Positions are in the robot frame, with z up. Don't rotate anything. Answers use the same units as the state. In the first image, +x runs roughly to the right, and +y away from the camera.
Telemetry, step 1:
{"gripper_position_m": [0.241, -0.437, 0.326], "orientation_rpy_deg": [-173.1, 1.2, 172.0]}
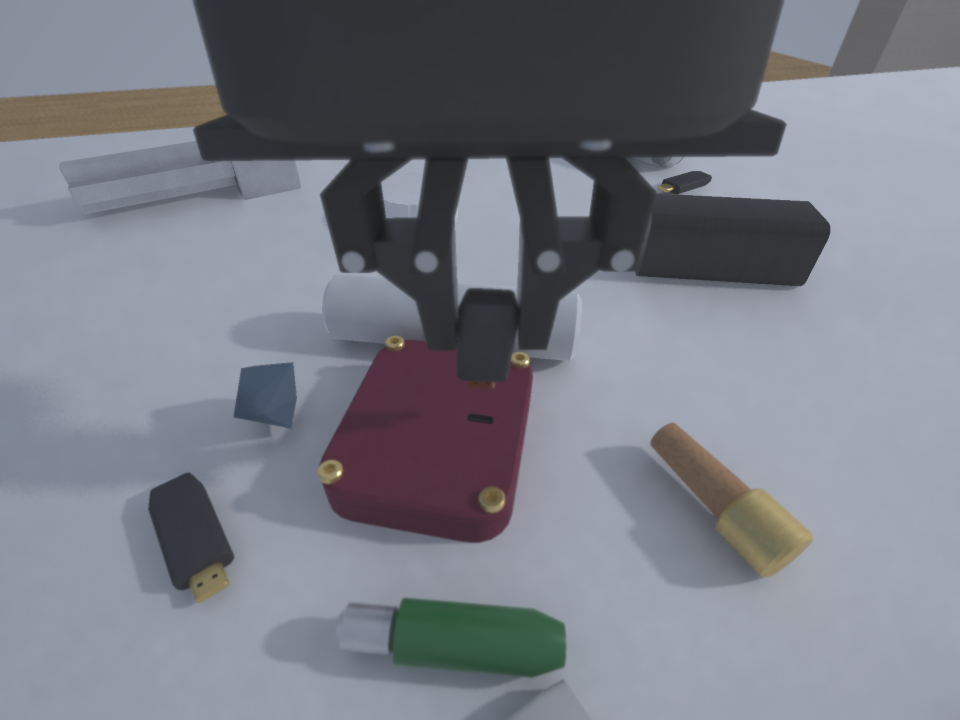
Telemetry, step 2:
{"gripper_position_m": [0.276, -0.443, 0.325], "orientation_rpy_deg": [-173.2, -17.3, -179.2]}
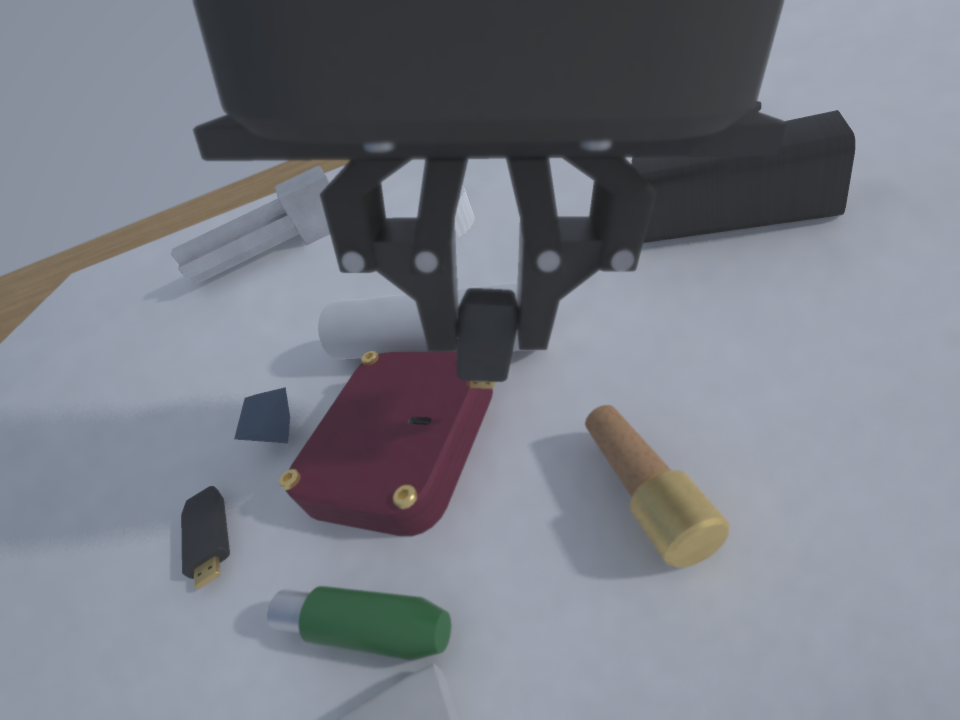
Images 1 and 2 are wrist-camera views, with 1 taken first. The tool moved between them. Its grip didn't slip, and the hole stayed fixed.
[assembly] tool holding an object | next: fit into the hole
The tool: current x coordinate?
0.276
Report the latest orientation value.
[-173.2, -17.3, -179.2]
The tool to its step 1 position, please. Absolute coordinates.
[0.241, -0.437, 0.326]
